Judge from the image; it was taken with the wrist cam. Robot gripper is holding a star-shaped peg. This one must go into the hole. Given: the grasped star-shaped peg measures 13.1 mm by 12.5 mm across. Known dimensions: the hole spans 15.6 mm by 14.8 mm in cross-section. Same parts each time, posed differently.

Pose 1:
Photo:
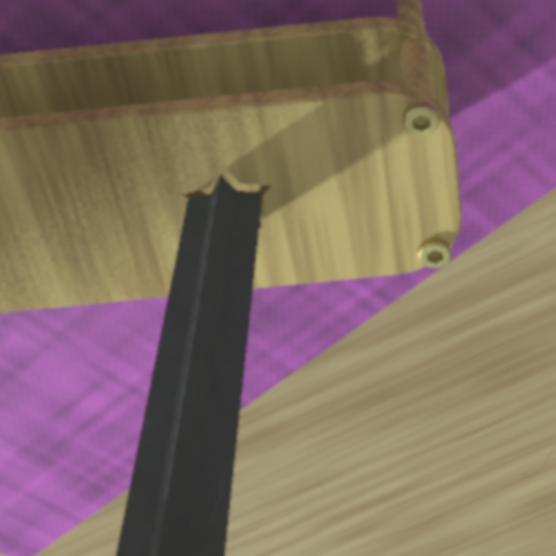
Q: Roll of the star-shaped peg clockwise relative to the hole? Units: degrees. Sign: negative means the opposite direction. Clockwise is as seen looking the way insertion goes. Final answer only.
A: 0
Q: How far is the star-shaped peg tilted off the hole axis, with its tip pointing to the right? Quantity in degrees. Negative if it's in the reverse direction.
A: 0
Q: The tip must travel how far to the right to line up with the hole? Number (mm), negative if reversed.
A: +0.2
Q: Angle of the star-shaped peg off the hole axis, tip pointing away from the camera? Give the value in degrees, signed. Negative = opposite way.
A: 0
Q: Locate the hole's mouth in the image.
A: [229, 201]
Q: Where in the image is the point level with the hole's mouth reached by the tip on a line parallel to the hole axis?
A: [228, 201]

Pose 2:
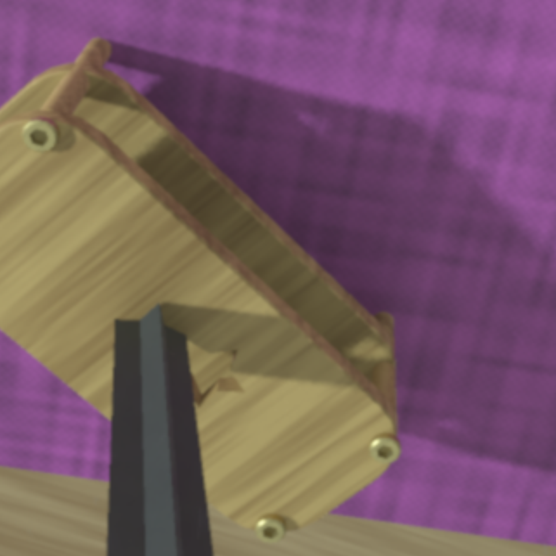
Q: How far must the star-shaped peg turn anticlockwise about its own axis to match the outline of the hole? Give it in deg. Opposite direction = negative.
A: -28
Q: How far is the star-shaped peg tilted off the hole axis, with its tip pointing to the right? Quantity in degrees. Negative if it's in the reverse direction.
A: -9
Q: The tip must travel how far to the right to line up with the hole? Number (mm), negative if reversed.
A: +12.0
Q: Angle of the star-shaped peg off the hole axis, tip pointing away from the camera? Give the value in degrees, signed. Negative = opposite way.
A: +16
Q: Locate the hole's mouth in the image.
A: [205, 373]
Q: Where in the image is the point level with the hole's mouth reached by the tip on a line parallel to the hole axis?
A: [149, 330]

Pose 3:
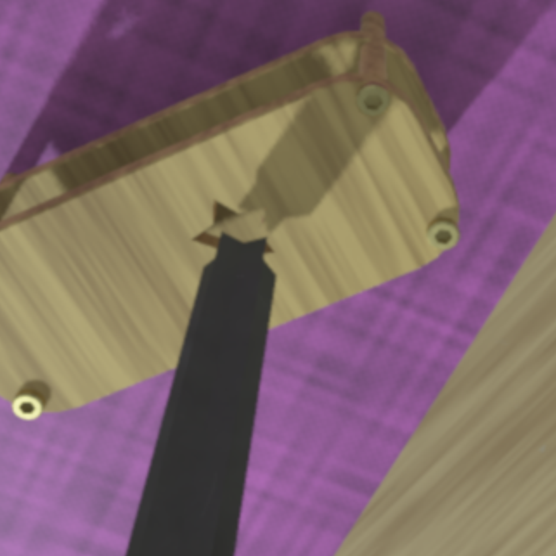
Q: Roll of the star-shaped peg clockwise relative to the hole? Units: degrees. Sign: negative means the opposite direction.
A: -2
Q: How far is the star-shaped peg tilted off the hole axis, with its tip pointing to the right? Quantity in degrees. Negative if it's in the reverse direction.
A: 0
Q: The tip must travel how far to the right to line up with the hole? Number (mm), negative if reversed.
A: -2.1
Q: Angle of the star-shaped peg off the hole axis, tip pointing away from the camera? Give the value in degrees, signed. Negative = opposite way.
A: 0
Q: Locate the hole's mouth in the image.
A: [235, 234]
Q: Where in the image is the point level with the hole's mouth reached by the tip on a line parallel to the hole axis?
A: [245, 242]

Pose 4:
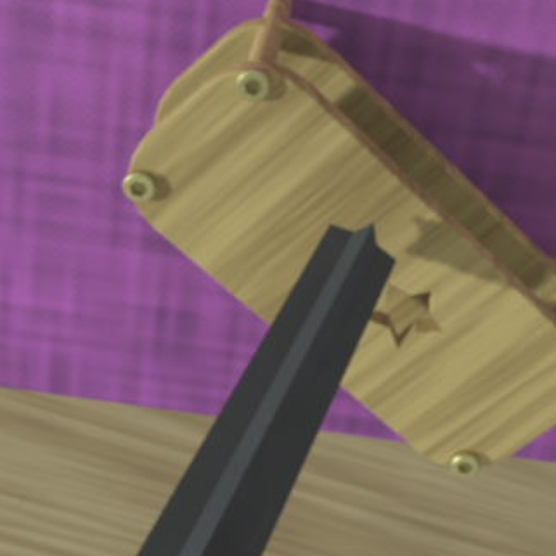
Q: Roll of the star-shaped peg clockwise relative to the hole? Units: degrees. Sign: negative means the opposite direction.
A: -23
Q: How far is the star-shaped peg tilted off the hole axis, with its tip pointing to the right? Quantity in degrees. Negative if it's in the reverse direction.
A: +15
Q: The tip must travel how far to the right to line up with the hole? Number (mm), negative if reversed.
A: +8.8
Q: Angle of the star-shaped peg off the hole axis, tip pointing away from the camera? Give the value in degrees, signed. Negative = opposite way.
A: -2
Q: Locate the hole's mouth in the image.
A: [406, 314]
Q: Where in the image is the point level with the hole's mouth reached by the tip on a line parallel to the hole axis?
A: [362, 218]

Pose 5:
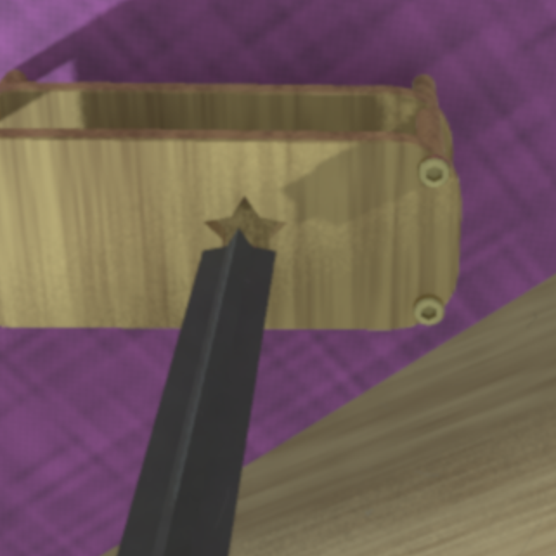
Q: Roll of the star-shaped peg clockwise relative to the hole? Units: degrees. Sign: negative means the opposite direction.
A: 0
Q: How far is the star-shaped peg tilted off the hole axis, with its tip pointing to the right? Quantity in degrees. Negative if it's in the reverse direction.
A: 0
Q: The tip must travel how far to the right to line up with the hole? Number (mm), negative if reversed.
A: 0.0
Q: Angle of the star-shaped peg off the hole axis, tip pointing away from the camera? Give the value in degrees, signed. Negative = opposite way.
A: 0
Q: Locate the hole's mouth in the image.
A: [245, 234]
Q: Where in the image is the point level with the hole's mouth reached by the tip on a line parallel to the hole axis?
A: [245, 234]
